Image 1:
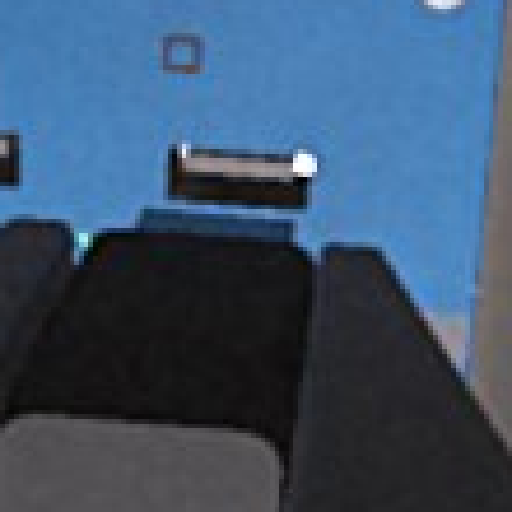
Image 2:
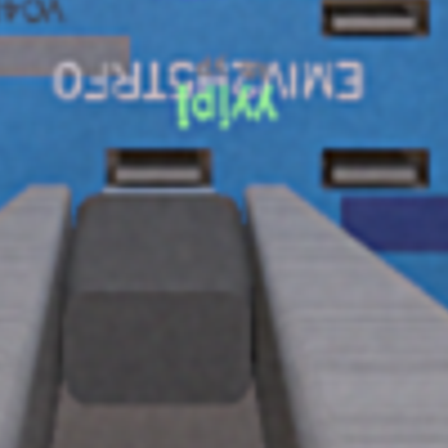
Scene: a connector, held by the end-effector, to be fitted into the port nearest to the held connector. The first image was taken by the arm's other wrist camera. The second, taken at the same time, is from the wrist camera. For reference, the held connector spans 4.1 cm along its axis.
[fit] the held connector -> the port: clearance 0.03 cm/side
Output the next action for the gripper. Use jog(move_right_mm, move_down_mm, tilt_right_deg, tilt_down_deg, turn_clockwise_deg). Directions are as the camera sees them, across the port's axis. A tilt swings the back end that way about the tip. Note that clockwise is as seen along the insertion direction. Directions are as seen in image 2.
jog(0.0, -0.2, 0, 0, 0)
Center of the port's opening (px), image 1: x=237, y=179
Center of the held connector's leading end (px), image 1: x=218, y=240
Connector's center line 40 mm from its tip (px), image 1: x=139, y=493
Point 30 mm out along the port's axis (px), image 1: x=196, y=311
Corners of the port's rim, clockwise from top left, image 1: x=167, y=145, x=312, y=157, x=308, y=213, x=164, y=201
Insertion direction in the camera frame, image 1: [0.03, -0.23, 0.97]
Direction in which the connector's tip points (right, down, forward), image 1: [0.03, -0.23, 0.97]
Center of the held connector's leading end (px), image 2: x=158, y=209
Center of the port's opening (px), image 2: x=158, y=169
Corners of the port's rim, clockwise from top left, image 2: x=104, y=147, x=212, y=147, x=212, y=191, x=104, y=191
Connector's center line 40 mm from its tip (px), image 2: x=157, y=343
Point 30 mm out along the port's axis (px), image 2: x=158, y=245
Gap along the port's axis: 16.2 mm
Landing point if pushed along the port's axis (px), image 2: x=158, y=171
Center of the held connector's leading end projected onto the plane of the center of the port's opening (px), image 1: x=238, y=176
